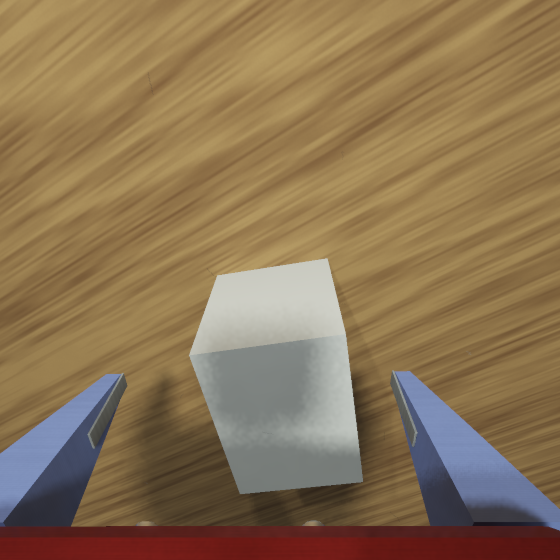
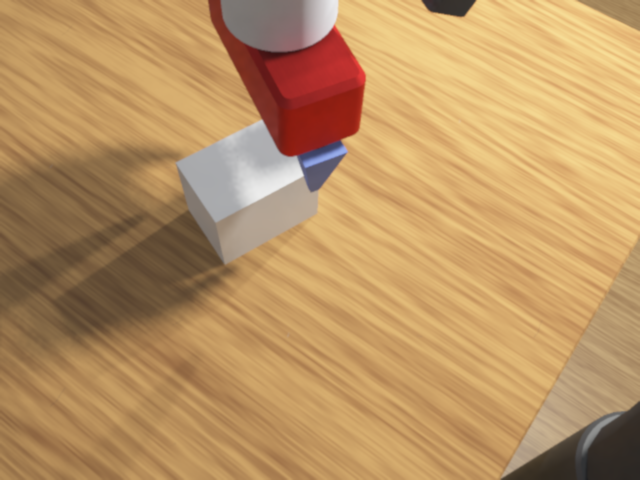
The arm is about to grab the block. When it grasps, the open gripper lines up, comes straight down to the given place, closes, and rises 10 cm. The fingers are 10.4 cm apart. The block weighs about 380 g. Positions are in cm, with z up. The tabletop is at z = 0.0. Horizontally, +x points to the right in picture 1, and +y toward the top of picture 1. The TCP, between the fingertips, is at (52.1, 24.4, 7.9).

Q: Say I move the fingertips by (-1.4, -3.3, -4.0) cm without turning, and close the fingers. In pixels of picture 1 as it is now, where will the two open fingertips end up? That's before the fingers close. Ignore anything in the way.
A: (139, 373) and (335, 371)

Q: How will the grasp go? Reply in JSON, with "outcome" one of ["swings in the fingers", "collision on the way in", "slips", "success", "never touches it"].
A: {"outcome": "collision on the way in"}

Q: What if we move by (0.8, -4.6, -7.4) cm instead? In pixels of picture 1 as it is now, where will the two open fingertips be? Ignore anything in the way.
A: (197, 353) and (364, 351)

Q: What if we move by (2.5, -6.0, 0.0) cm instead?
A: (204, 476) and (428, 476)

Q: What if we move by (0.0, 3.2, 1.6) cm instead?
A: (87, 338) and (418, 334)

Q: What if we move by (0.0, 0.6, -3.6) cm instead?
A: (152, 315) and (373, 312)

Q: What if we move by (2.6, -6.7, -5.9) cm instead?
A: (224, 394) and (393, 393)

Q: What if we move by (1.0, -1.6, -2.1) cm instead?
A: (170, 374) and (395, 371)

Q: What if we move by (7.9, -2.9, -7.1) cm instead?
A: (311, 334) and (487, 332)

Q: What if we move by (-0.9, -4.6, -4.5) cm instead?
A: (156, 384) and (342, 383)
